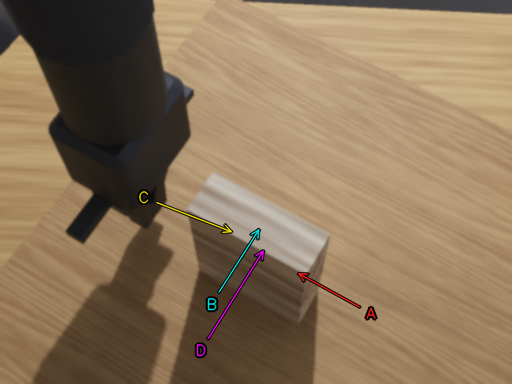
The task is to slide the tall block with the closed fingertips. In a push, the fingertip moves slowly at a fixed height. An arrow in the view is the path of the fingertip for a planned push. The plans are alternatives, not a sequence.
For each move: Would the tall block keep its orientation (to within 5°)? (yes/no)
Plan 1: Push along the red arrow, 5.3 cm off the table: yes
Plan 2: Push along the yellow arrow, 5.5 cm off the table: yes
